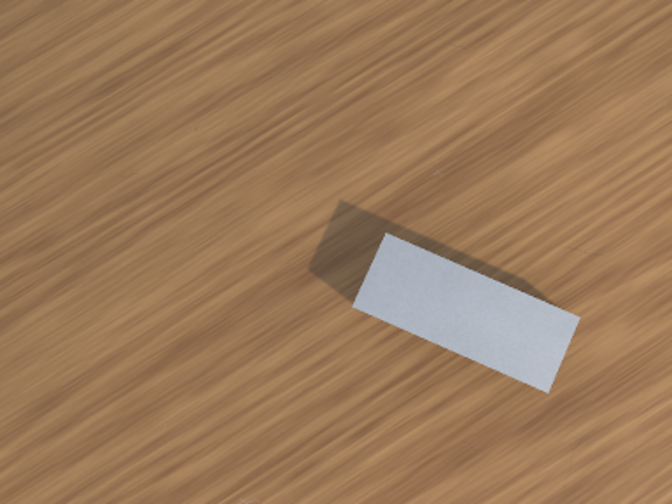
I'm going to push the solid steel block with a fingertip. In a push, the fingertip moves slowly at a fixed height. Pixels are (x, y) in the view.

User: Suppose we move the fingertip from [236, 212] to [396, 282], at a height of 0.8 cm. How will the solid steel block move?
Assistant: It slides along with almost no turn.
